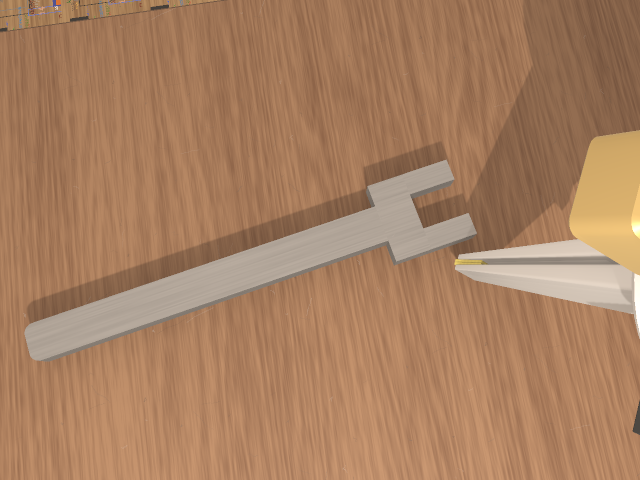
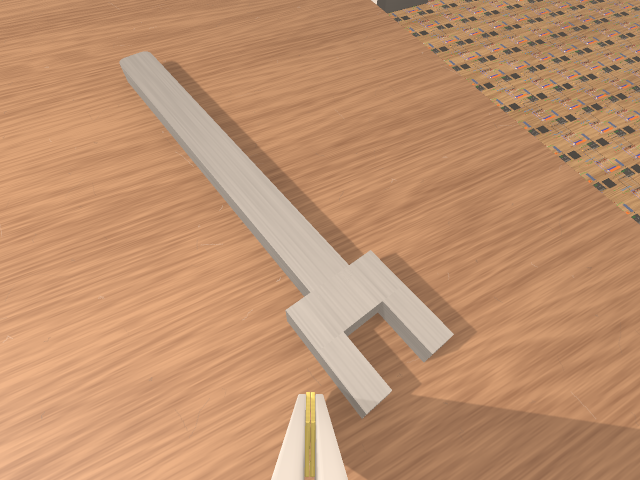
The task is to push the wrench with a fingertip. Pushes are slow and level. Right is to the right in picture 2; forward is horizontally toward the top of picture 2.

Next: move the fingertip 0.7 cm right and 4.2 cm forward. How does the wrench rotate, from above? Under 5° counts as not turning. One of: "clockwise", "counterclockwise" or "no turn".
counterclockwise

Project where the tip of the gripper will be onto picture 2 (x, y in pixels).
[329, 297]
